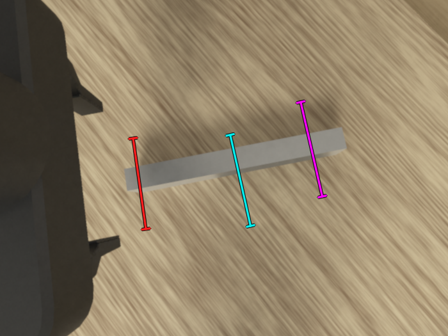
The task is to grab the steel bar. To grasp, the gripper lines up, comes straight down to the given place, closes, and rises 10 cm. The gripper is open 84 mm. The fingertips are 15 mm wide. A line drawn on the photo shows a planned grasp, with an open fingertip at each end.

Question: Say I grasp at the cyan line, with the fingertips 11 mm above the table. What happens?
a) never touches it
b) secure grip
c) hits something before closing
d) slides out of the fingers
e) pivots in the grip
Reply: b
